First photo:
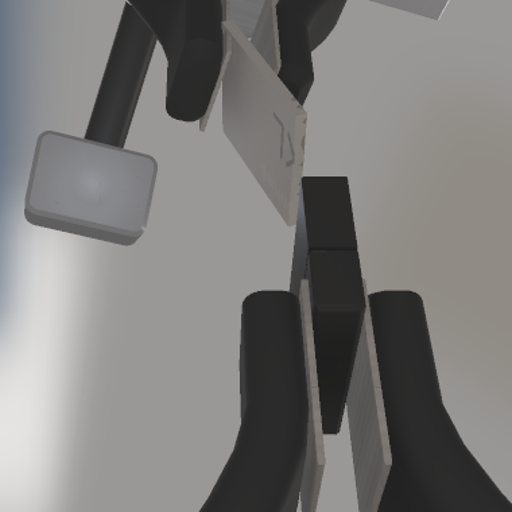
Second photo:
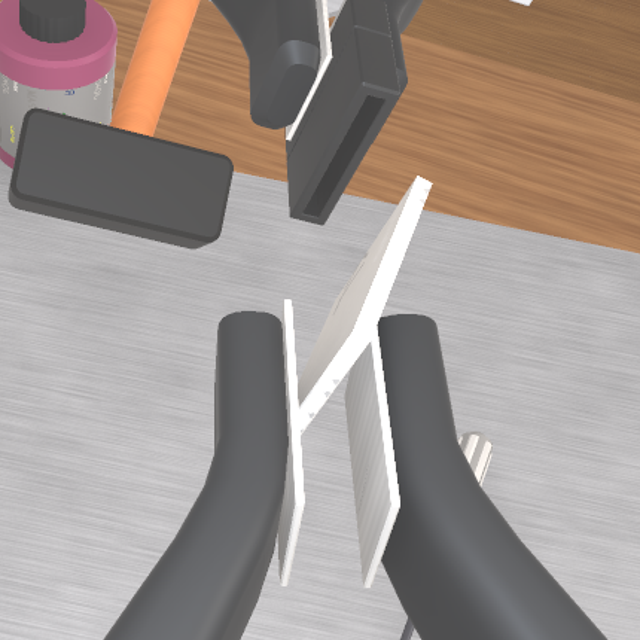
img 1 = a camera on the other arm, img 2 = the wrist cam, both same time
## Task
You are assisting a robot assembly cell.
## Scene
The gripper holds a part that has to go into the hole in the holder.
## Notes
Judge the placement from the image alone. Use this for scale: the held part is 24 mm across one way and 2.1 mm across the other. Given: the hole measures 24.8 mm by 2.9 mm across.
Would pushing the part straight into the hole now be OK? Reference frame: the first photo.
No. Tilt the part's rear end 22° to the right, pivoting on its leading end. Shift the part 2 mm to the right and 8 mm toward the viewer. Then slide it straight in.
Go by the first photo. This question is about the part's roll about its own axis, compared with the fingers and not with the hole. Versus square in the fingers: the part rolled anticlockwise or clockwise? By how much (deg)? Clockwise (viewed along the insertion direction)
19° clockwise
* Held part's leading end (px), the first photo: (297, 174)
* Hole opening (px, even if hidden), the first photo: (314, 248)
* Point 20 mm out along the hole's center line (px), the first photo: (305, 159)
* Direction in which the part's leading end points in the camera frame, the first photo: [0.37, 0.71, -0.59]
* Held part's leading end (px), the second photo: (380, 245)
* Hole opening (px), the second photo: (341, 160)
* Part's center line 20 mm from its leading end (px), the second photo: (341, 337)
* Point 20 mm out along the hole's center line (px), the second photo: (351, 252)
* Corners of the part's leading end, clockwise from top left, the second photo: (417, 174), (432, 182), (348, 306), (335, 299)
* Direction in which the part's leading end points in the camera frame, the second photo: [0.38, -0.66, 0.65]
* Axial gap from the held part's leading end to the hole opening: 27 mm
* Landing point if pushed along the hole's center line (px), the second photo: (364, 118)
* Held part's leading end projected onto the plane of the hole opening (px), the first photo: (308, 287)
